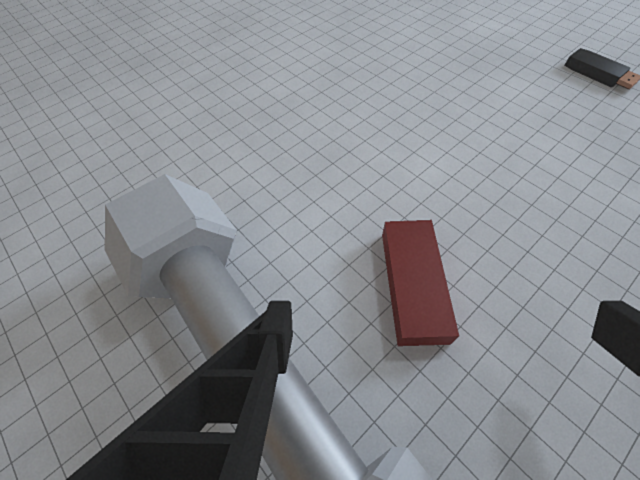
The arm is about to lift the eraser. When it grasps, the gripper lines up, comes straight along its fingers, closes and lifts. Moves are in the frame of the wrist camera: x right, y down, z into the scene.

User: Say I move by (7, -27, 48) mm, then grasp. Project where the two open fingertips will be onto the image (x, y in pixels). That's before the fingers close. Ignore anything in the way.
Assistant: (315, 237) and (526, 235)

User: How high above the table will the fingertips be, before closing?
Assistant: 14 mm

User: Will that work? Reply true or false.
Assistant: true
